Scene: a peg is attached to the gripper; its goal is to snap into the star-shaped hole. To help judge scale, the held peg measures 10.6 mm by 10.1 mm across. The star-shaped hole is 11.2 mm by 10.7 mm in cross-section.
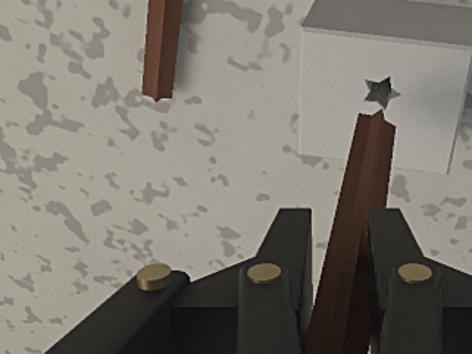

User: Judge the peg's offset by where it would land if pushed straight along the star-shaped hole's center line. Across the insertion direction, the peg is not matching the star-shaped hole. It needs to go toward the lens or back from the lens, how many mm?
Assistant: Toward the lens, 1.1 mm.
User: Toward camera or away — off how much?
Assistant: 1.1 mm away from the camera.
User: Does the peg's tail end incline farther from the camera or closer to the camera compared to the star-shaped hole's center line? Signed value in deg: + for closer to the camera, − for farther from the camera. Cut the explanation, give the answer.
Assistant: 0
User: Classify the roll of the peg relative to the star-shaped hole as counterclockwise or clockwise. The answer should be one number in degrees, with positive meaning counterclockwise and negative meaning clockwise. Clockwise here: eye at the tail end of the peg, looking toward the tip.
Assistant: +4
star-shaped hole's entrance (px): [381, 93]
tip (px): [375, 124]
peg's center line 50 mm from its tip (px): [350, 263]
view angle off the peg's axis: 33 deg
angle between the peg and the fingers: 20 deg
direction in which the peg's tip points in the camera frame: [0.15, -0.55, 0.82]
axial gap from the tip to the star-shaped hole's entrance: 15.5 mm
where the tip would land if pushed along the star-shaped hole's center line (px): [380, 96]
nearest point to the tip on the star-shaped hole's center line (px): [376, 121]
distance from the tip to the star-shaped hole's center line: 1.1 mm
